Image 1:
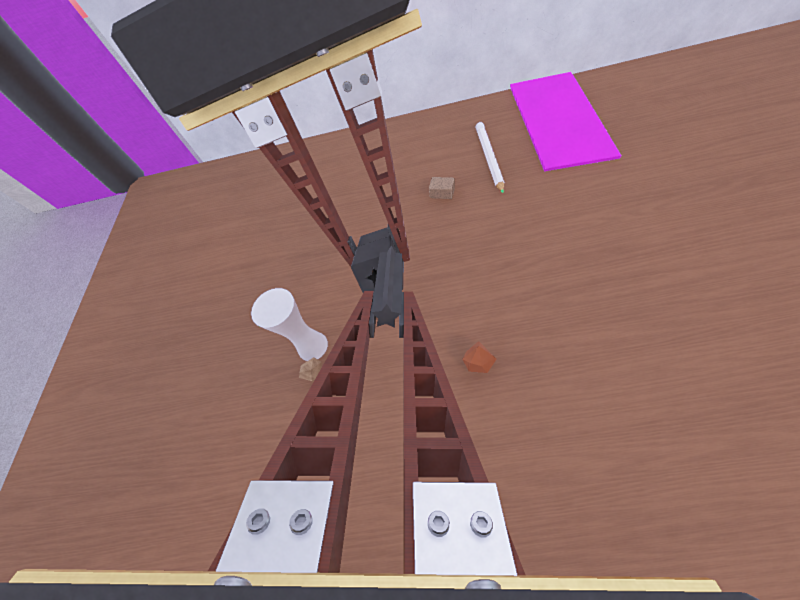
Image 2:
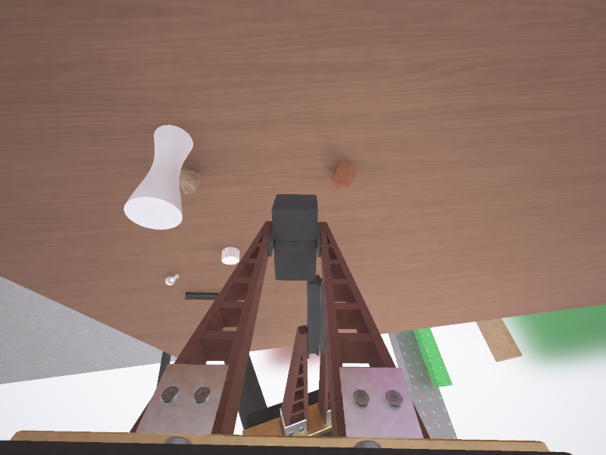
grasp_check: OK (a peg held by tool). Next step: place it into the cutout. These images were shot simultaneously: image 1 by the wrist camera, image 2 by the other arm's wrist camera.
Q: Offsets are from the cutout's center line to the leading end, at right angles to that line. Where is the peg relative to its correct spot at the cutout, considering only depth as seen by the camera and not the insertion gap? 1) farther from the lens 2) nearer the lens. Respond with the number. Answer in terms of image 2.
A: 2
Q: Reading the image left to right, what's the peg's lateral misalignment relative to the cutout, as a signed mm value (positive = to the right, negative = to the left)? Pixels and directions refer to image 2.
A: +11.6 mm
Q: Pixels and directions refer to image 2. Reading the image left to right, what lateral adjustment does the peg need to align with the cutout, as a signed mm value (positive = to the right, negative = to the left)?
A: -11.6 mm
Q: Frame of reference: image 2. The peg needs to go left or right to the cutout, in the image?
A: Left
